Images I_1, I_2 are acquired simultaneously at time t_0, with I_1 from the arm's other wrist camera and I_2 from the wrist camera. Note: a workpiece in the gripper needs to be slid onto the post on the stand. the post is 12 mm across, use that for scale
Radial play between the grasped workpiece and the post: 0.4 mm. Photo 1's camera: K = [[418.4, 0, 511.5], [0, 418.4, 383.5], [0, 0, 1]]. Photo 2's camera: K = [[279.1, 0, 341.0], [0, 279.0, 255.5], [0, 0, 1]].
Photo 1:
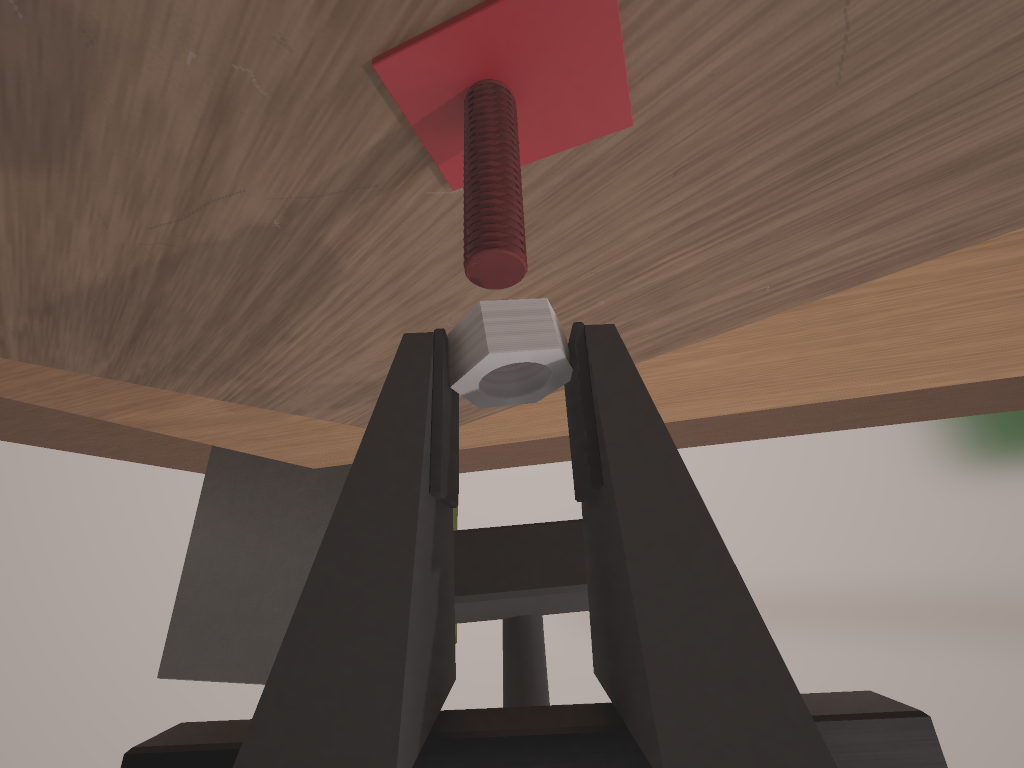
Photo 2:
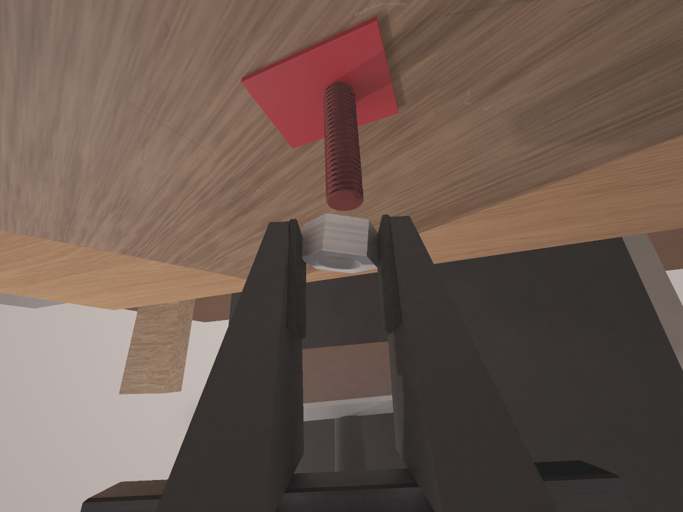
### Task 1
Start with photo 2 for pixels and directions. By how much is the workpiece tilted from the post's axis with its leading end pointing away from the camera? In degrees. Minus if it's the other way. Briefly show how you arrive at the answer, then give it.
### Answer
If it were straight, the workpiece would be seen about 63° from end-on
It's seen about 67° from end-on
Its back end leans 67 - 63 = 4° further from the camera, so its leading end points nearer to the camera
=> -4
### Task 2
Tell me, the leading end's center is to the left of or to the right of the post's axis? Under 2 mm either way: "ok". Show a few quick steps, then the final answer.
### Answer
Leading end at [342, 229], post at [345, 202]
Gap along the axis ≈ 11.0 mm
Pushed straight on, it lands at [340, 196]
Its miss has a component of 4.2 px to the left
Scale that way ≈ 3.26 px/mm
Offset = 4.2 / 3.26 = 1.3 mm
=> ok
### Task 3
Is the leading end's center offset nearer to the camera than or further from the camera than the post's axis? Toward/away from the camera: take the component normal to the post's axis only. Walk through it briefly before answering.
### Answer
Photo 2: leading end at [342, 229], post at [345, 202]
Photo 1: leading end at [505, 332], post at [495, 272]
Let g be the gap along the axis, d the offset away from photo 2's camera, and s the offset to the right in photo 2
s ≈ -1.3 mm
In photo 2 it looks 7.6 mm out along the axis: 0.84 g + 0.54 d = 7.6
In photo 1 it looks 10.6 mm out along the axis: 0.79 g - 0.61 d + 0.03 s = 10.6
Solving: g = 11.1 mm, d = -3.1 mm
=> Nearer
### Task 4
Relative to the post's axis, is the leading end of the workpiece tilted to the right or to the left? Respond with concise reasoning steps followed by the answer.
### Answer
Leading end at [342, 229]
10 mm back along its center line: [338, 262]
If it were straight, that would be at [343, 261]
The difference has a component of 4.8 px to the left
At about 3.63 px/mm, that's 4.8 / 3.63 = 1.3 mm
Its back end leans asin(1.3 / 10) = 7° that way, so its leading end points to the right
=> Right
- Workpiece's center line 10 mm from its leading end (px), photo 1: [515, 380]
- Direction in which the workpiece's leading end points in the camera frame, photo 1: [-0.17, -0.88, 0.45]
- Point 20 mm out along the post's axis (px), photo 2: [348, 262]
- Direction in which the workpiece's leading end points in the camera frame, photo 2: [0.09, -0.95, 0.29]
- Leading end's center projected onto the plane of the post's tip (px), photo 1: [503, 282]
